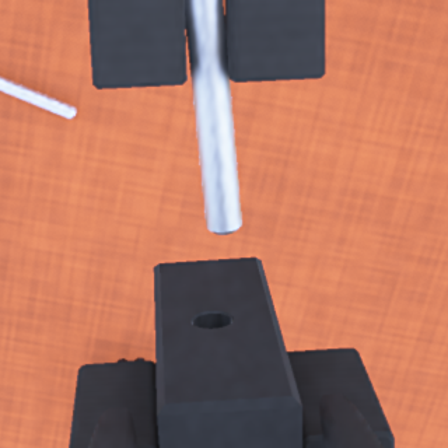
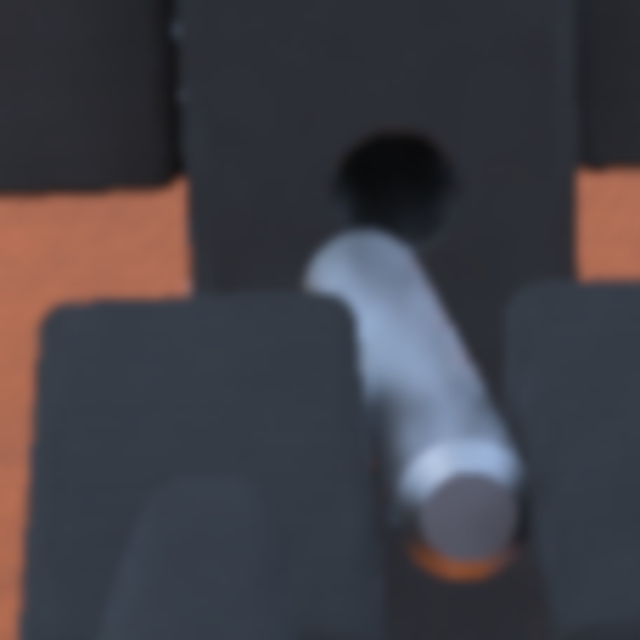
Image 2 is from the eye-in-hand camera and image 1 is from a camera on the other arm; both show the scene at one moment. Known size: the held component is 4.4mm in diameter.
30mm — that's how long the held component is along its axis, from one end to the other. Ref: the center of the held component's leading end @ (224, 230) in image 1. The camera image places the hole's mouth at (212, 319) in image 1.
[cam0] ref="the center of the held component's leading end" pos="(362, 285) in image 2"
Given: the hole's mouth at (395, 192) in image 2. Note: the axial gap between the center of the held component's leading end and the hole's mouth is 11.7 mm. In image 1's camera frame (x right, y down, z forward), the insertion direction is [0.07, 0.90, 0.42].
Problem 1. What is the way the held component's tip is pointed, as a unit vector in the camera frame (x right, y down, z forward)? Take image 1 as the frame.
[0.12, 0.87, 0.48]

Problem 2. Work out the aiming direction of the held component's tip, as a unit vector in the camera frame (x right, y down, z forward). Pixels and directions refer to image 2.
[-0.05, -0.22, 0.97]

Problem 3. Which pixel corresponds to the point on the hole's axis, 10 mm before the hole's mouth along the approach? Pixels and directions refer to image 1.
(209, 245)

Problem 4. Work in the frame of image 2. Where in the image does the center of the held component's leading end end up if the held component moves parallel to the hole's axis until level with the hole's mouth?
(345, 199)

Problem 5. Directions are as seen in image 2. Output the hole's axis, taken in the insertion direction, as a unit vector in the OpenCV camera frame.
[0.00, -0.28, 0.96]

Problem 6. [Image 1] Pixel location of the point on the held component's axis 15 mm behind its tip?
(213, 111)

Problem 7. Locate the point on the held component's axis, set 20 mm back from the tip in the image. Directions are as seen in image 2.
(427, 427)

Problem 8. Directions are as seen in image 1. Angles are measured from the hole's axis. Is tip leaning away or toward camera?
away

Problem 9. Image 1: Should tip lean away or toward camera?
toward

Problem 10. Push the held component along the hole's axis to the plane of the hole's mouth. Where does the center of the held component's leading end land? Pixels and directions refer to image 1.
(228, 317)

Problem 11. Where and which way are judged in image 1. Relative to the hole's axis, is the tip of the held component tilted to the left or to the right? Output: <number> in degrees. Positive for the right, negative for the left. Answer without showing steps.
3

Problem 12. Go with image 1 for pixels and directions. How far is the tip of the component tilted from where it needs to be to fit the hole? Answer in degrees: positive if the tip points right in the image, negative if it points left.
+3°

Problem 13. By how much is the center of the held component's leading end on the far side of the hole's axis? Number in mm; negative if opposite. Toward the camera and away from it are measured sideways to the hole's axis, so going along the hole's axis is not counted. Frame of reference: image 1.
0.3

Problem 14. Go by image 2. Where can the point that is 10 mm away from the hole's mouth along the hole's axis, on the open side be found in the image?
(412, 264)

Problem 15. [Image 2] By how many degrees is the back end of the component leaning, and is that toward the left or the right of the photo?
4°, toward the right.

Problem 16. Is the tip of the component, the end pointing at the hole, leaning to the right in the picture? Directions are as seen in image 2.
No
